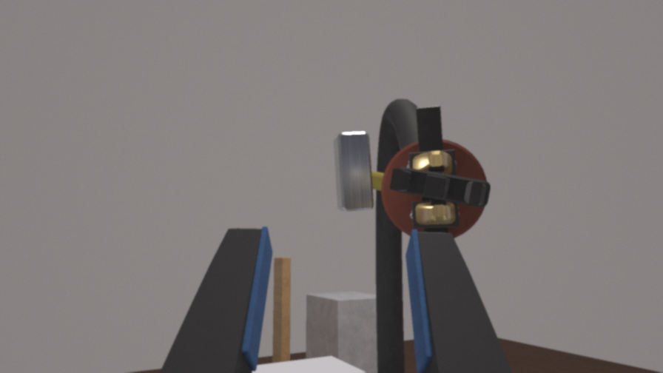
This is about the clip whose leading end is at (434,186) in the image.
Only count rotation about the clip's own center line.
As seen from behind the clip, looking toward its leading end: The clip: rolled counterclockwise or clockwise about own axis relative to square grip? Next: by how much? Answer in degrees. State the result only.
13.9° counterclockwise
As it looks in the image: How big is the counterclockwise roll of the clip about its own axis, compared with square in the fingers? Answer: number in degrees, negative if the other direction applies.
-13.9
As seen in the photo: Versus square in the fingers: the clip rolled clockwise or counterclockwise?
Clockwise
